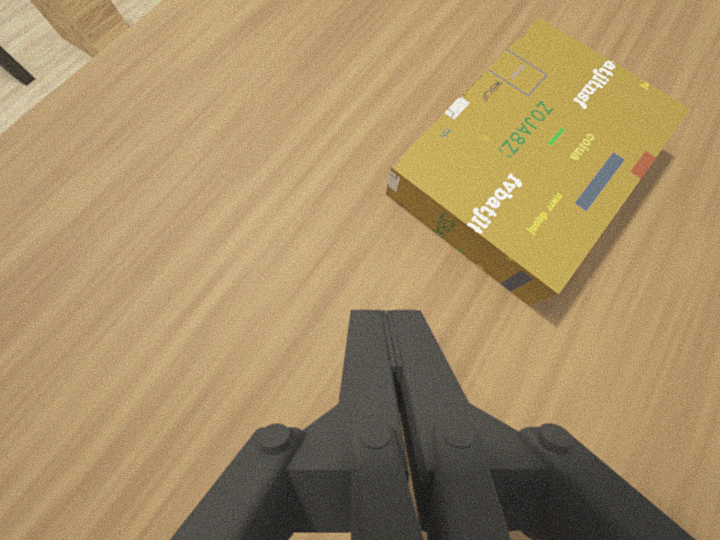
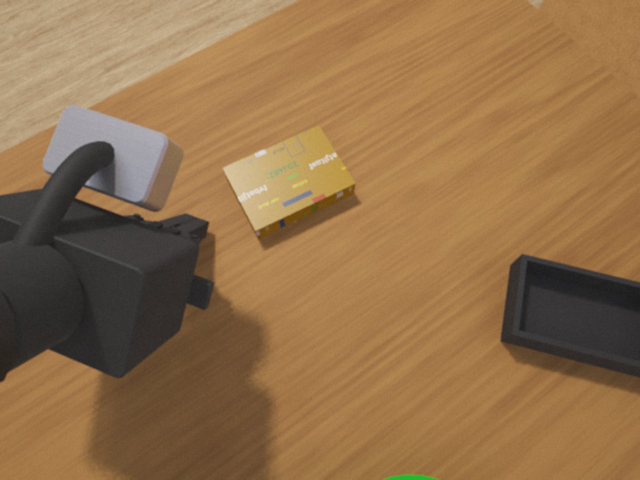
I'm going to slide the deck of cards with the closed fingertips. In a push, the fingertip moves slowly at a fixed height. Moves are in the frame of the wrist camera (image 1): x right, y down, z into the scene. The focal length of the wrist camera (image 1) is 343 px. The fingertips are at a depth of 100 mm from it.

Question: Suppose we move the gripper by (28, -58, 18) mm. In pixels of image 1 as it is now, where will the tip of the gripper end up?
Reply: (463, 154)

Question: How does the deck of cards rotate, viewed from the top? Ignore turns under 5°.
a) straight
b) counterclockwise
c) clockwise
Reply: c

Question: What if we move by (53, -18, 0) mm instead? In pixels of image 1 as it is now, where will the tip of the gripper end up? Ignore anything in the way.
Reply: (565, 269)

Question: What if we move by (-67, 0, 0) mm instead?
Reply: (157, 329)

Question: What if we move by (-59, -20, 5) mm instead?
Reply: (192, 262)
